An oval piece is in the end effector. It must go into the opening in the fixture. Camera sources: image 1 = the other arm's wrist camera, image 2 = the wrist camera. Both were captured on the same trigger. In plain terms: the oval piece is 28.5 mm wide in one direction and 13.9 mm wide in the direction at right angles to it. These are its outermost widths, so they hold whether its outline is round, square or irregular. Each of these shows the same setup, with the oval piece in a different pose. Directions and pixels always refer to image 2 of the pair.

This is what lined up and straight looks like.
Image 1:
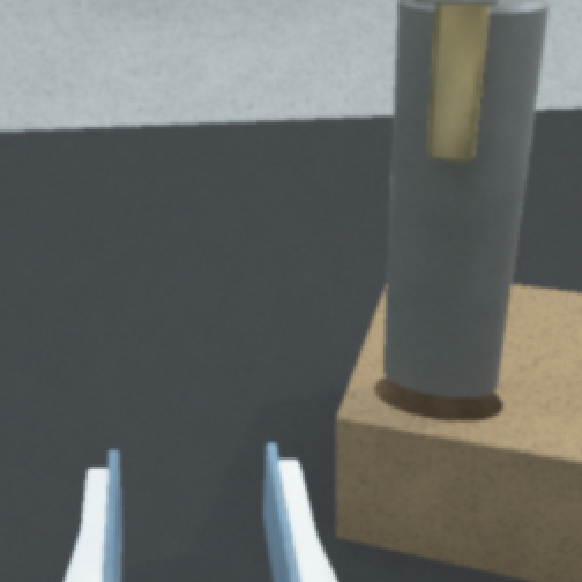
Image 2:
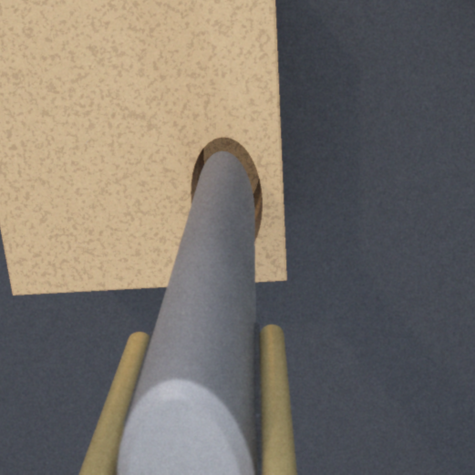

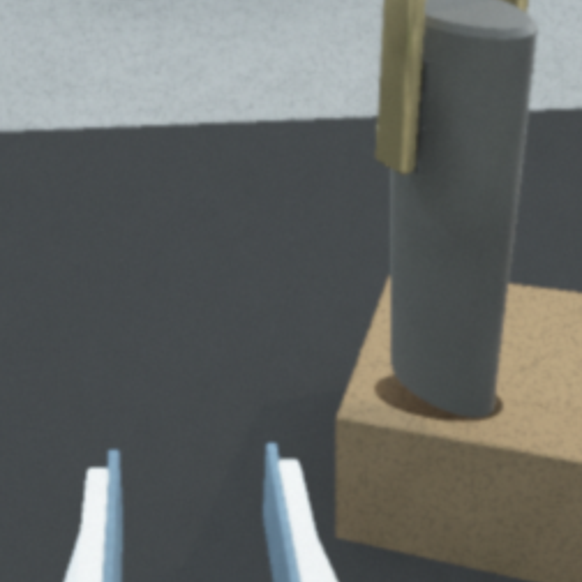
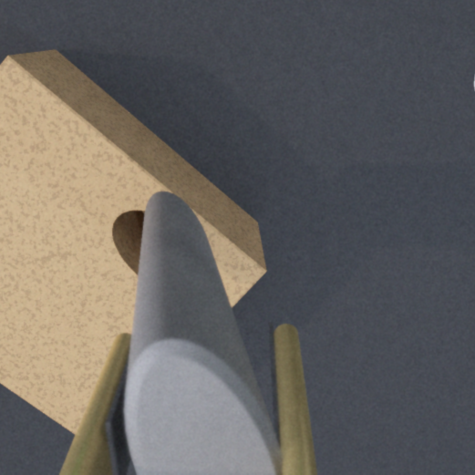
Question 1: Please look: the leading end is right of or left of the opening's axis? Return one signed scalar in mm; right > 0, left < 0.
2.7

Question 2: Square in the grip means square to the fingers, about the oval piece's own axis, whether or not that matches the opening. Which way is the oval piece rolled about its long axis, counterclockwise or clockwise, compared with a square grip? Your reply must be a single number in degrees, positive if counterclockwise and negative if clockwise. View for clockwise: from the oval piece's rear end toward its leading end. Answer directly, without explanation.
18

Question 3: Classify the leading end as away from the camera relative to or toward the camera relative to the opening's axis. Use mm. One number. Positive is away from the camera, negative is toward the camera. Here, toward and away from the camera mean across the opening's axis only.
-7.7

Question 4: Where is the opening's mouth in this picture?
x=165, y=256

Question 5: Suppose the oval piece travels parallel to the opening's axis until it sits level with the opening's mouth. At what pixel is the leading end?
x=182, y=231

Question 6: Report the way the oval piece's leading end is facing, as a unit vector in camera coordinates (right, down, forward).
[-0.18, -0.16, 0.97]

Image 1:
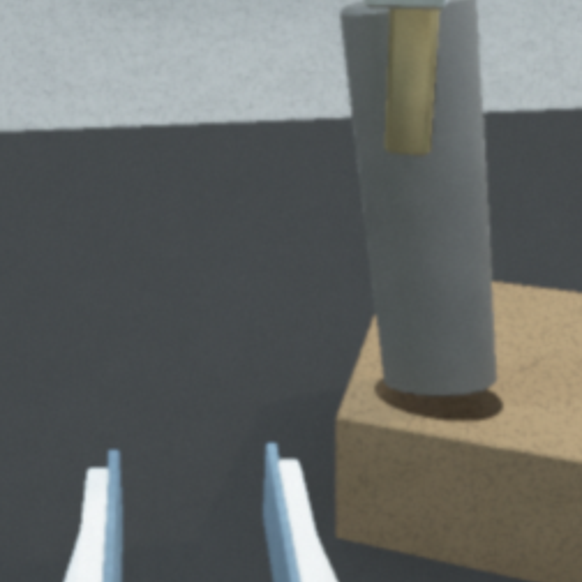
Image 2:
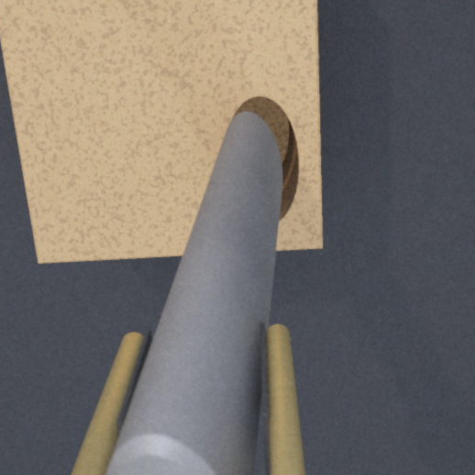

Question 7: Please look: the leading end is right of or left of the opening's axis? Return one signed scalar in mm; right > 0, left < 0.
-2.1

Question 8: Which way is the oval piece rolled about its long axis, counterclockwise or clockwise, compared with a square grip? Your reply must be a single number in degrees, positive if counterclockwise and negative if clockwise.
4

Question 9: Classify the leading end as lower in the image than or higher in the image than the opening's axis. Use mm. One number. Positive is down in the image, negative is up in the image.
0.1

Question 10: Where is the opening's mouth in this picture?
x=262, y=163

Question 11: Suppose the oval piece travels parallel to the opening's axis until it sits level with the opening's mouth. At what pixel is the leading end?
x=253, y=164

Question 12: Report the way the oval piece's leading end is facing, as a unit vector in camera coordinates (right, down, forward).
[0.05, -0.44, 0.89]

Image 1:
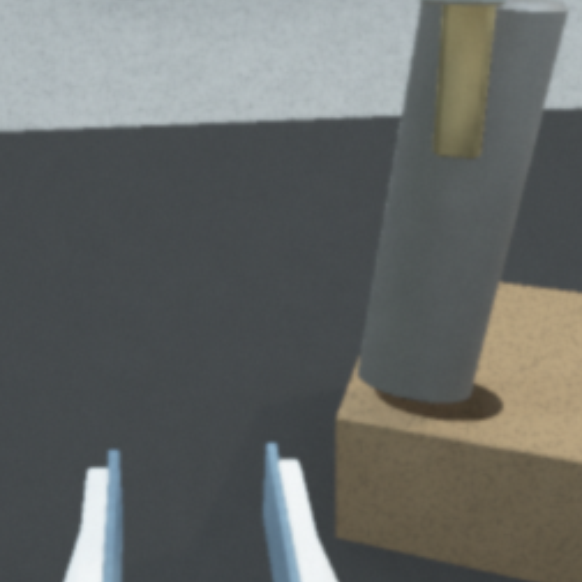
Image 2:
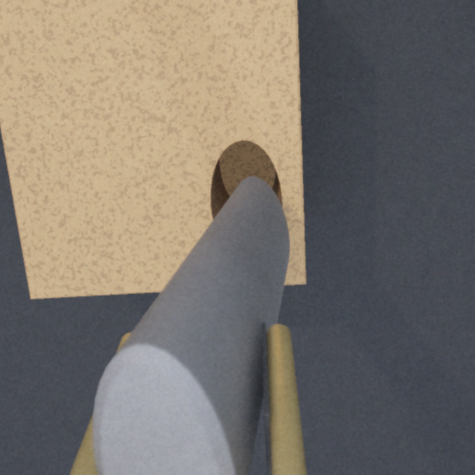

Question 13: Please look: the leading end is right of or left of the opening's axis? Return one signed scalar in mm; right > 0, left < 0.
3.5

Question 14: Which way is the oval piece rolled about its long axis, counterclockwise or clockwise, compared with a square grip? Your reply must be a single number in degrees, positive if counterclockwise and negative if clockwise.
7

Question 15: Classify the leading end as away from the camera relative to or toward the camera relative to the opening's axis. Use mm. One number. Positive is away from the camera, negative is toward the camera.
5.8

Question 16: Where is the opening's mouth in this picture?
x=246, y=204

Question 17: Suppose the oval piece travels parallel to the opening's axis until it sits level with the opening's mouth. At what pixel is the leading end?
x=260, y=225

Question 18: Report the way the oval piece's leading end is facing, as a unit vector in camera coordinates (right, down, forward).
[0.08, -0.20, 0.98]

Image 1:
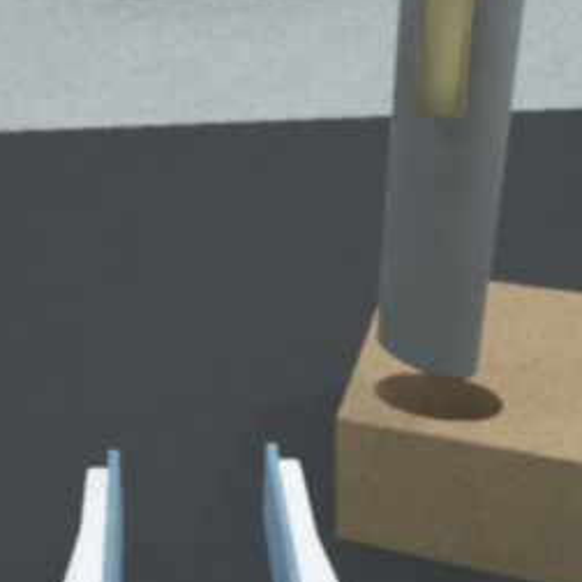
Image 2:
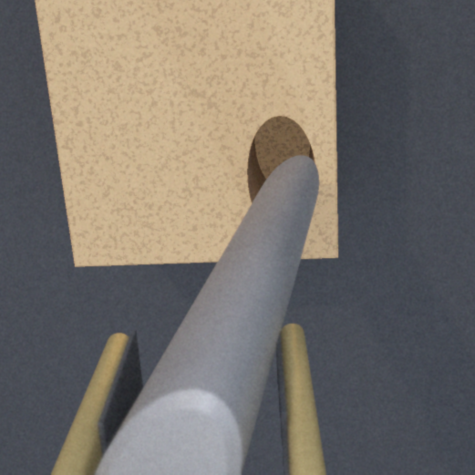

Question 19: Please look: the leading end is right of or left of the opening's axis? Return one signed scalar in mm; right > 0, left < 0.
0.5

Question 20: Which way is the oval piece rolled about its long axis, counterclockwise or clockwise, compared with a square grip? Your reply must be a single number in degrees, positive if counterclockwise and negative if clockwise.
-27

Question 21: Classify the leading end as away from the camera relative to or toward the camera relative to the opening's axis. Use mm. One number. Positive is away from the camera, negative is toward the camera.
3.9

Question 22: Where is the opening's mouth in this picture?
x=281, y=178

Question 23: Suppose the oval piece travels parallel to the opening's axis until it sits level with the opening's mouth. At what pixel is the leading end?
x=283, y=192

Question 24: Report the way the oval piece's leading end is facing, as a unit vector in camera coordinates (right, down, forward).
[0.15, -0.30, 0.94]
